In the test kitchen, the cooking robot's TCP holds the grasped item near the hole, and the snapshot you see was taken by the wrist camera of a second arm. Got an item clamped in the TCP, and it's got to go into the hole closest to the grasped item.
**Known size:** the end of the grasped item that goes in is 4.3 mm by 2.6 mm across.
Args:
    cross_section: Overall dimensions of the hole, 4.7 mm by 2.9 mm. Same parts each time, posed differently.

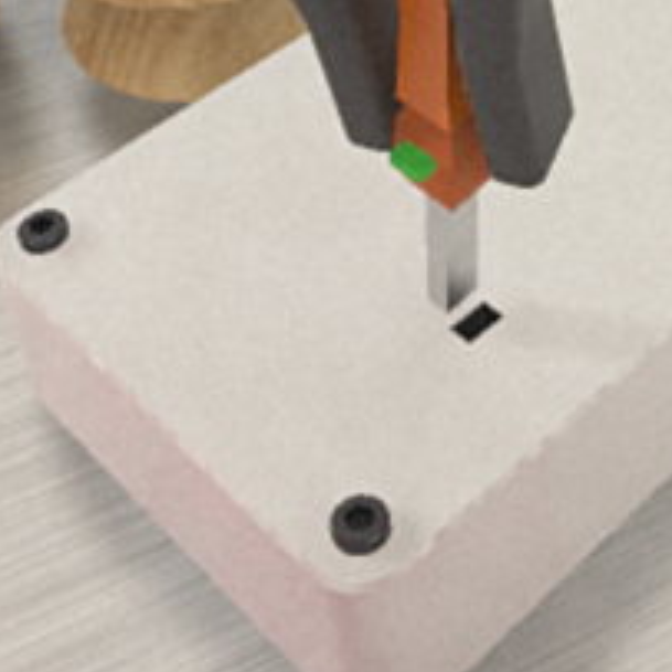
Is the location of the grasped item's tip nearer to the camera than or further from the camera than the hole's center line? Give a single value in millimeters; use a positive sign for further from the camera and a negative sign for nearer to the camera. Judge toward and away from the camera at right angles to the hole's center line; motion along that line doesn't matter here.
1.7
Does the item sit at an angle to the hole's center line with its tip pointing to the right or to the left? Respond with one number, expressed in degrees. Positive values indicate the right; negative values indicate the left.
-3.7
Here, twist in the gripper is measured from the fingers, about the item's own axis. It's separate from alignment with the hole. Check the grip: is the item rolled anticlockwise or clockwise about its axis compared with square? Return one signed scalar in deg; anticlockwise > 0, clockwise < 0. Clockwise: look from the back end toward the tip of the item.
-18.5
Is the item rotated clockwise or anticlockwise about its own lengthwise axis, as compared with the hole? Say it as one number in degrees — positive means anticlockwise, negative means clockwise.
3.9
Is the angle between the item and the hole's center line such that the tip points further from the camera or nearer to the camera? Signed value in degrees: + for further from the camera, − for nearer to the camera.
4.8
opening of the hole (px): (476, 322)

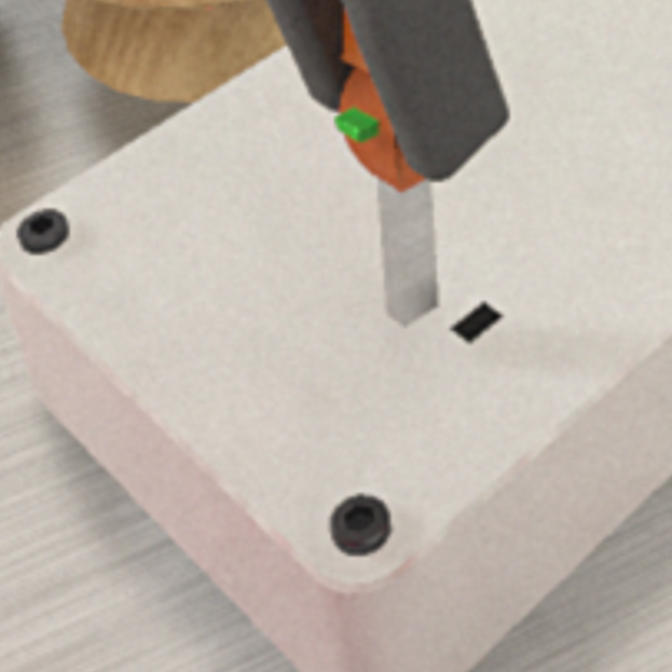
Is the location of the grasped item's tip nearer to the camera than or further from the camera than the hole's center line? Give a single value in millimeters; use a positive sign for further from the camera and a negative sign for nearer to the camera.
-0.2
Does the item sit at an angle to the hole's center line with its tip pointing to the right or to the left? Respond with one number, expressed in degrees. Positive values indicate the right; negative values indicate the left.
-3.0
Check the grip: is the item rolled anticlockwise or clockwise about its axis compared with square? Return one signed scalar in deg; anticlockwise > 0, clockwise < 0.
-0.5
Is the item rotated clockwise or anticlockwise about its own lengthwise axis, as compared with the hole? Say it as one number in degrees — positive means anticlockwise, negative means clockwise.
0.0
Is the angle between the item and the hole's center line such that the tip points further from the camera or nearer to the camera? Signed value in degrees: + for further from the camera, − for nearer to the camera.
-10.5
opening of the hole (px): (476, 322)

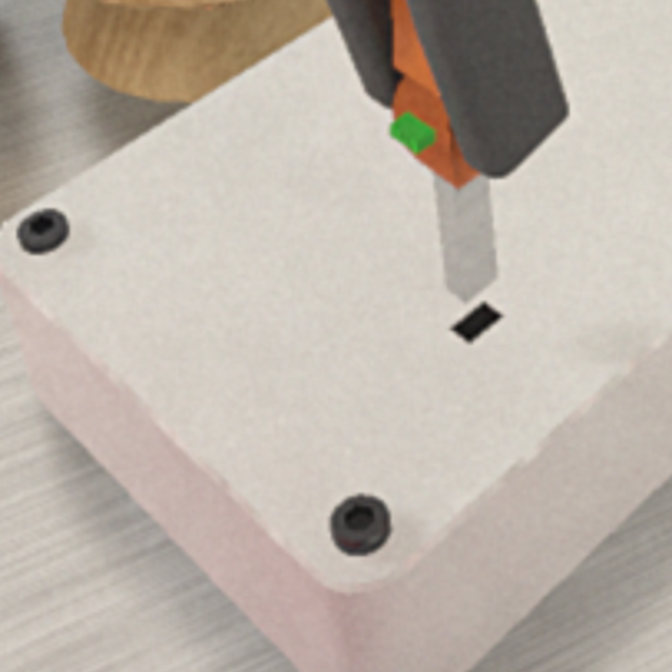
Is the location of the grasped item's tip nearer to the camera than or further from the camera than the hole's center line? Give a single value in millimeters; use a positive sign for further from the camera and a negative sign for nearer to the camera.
0.0
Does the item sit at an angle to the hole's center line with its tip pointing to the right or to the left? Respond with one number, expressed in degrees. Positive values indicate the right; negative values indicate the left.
0.0
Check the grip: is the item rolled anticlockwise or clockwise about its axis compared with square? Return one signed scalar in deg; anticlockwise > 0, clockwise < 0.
0.0
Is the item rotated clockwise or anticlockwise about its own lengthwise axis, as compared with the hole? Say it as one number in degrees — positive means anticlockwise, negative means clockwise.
0.0
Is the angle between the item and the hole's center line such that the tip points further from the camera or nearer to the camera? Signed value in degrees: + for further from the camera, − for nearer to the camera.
0.0
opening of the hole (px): (476, 322)

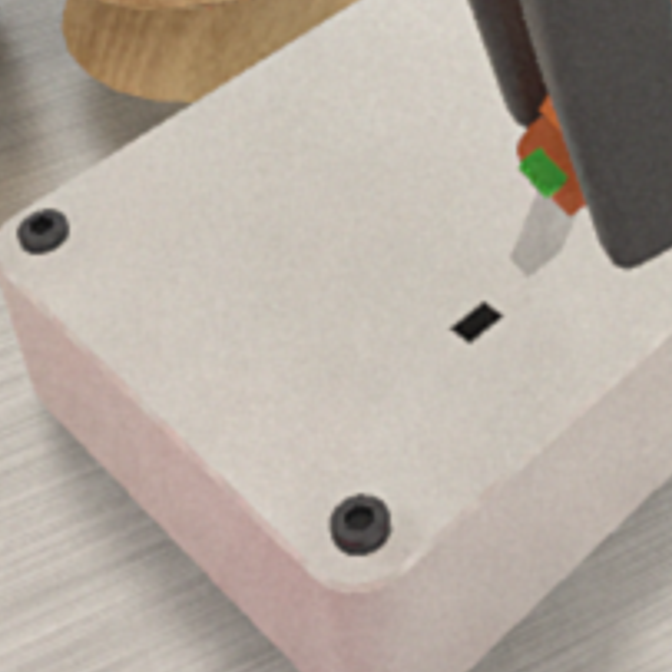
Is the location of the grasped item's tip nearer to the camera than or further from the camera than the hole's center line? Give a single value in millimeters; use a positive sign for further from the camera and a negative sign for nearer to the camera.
1.6
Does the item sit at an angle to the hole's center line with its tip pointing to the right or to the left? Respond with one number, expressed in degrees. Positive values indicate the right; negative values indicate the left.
-11.9
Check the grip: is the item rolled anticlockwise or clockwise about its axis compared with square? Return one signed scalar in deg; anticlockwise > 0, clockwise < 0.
20.6
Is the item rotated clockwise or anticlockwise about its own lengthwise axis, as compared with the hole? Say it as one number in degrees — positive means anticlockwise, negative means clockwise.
-1.2
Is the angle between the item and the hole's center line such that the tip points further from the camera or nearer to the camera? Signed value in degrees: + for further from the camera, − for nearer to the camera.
19.5
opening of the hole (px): (476, 322)
